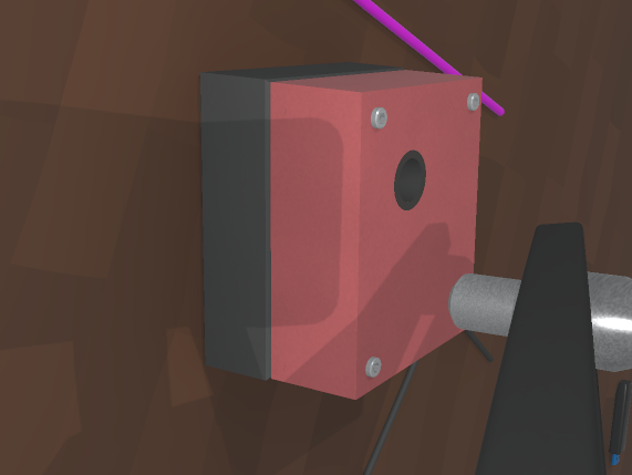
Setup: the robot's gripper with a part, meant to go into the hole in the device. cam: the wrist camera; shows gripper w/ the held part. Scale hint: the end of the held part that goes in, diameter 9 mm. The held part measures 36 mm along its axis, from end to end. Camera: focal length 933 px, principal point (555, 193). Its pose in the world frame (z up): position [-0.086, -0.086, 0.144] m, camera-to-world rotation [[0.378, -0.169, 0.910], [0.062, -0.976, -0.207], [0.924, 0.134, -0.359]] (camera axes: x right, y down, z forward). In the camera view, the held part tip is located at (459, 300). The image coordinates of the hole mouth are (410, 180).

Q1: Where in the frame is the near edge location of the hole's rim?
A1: (399, 177)
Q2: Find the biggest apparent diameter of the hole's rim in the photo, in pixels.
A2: 44
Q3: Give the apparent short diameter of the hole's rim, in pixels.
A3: 22
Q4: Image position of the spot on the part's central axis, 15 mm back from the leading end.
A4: (540, 312)
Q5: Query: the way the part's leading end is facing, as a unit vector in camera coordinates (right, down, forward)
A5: [-0.88, -0.07, 0.47]
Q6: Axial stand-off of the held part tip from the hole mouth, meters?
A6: 0.0366 m
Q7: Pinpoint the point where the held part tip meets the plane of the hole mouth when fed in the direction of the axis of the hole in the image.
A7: (275, 263)
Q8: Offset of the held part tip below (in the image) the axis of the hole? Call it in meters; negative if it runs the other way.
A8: +0.0204
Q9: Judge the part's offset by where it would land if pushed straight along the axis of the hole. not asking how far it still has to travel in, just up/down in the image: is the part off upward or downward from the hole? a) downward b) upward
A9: a
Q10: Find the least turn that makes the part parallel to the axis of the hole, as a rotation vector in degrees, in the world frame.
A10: [5, 6, 0]
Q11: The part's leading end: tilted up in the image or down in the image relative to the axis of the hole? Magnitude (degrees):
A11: 3° down
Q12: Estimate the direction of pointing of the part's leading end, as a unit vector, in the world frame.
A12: [0.10, -0.08, -0.99]
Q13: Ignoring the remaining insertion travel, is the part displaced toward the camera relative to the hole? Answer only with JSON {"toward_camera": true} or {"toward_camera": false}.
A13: {"toward_camera": true}
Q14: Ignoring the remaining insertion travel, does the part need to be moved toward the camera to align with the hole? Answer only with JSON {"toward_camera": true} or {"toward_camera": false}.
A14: {"toward_camera": false}
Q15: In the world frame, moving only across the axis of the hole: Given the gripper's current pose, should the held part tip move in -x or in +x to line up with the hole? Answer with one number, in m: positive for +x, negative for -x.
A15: +0.0454
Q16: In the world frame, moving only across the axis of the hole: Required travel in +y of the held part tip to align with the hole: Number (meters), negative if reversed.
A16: +0.0078
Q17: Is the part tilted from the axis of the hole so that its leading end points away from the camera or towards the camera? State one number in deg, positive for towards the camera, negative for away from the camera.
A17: -7
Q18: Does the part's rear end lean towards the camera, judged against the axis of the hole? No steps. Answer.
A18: Yes
